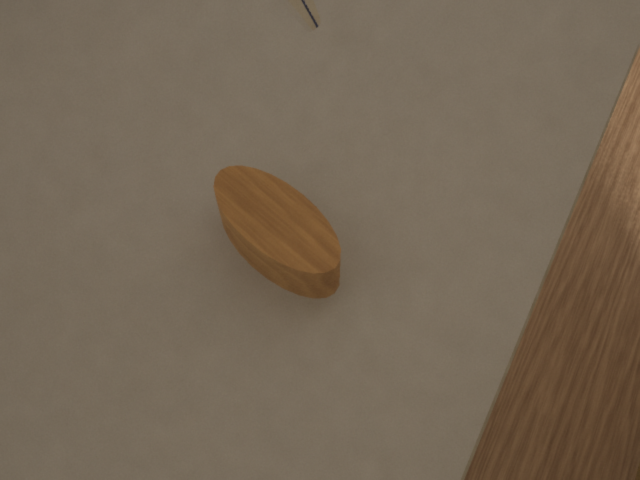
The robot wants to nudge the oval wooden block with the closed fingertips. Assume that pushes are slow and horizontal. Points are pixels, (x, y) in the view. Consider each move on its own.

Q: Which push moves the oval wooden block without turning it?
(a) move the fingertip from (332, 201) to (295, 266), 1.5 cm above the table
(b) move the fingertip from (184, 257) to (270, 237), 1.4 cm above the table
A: (b)
